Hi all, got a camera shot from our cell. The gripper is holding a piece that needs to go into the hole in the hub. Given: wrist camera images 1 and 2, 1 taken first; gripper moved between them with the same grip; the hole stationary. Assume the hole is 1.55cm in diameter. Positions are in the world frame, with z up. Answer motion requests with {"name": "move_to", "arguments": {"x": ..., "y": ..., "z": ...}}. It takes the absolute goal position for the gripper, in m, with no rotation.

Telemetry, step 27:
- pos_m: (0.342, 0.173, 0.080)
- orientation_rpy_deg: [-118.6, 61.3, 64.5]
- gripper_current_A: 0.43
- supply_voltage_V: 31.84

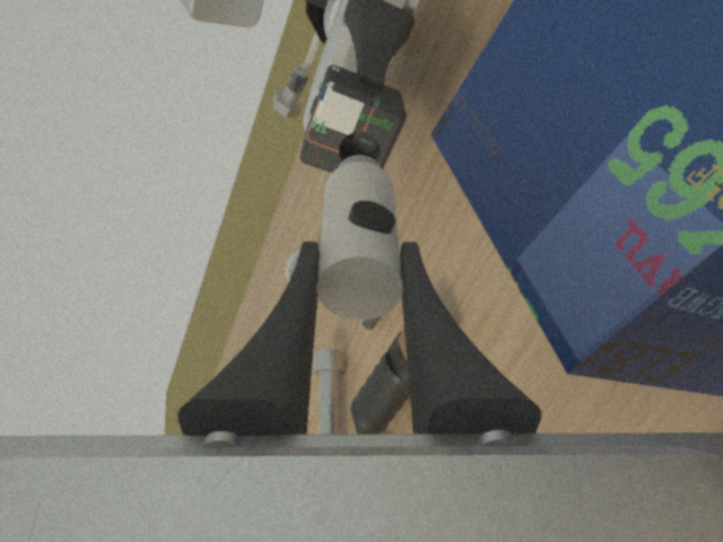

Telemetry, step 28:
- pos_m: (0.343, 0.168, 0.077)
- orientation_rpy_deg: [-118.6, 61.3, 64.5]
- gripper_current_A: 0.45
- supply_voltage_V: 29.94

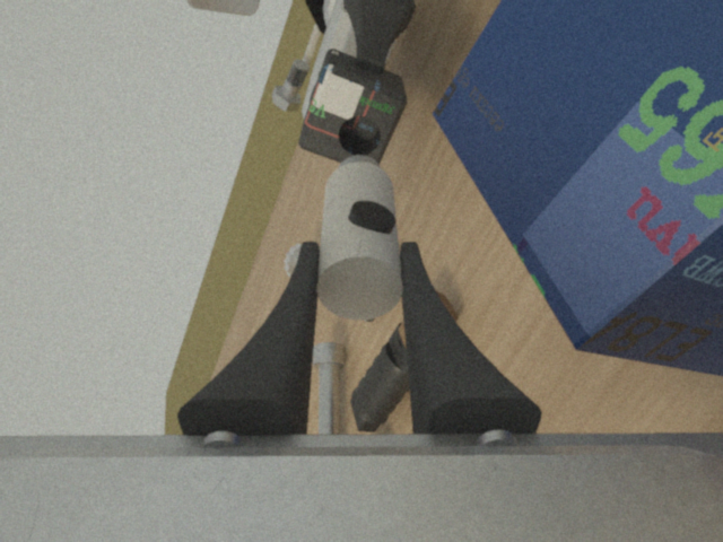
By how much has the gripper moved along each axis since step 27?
(0.001, -0.005, -0.003)
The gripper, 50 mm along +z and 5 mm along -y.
{"name": "move_to", "arguments": {"x": 0.343, "y": 0.163, "z": 0.127}}
